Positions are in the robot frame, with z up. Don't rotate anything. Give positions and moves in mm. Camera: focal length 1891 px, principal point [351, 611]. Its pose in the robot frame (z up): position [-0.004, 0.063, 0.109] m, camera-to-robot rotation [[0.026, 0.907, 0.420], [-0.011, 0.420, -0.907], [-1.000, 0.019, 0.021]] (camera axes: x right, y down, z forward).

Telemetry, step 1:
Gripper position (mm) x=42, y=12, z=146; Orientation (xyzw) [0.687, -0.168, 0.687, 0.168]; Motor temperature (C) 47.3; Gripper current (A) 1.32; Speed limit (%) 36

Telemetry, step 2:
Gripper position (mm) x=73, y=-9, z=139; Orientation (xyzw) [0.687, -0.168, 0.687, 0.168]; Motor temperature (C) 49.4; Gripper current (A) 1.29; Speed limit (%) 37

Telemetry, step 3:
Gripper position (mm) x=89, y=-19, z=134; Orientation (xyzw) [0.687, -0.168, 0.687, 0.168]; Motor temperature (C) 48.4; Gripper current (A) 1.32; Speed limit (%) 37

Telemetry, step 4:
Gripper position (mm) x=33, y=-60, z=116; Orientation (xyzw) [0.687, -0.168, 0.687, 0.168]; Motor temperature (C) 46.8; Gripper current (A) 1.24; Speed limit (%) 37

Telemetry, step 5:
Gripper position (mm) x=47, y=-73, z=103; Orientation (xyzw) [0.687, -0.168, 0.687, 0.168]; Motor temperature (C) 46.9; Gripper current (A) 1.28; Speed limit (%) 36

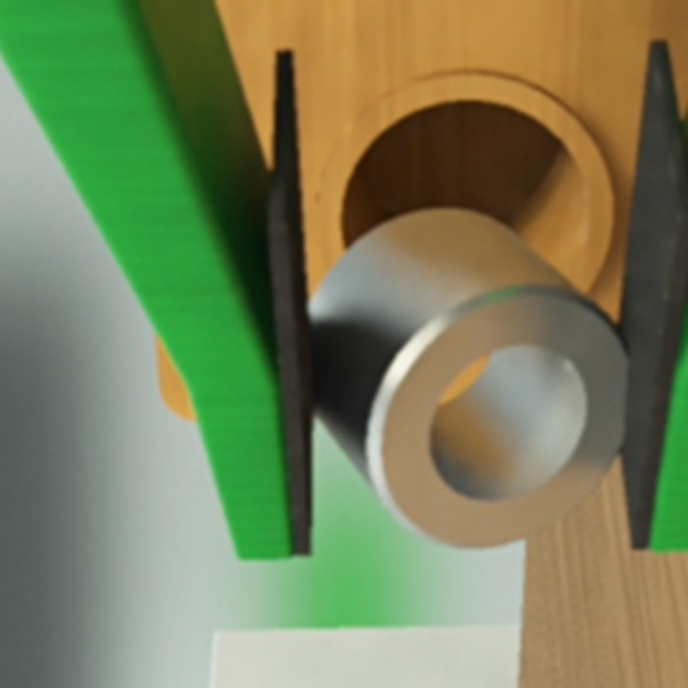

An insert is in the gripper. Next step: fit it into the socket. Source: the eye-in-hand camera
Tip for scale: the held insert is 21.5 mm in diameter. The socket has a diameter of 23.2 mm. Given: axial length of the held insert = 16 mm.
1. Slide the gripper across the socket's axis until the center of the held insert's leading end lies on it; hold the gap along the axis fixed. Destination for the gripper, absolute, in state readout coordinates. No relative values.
x=49, y=-73, z=99
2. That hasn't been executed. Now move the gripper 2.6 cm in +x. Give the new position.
x=73, y=-73, z=103
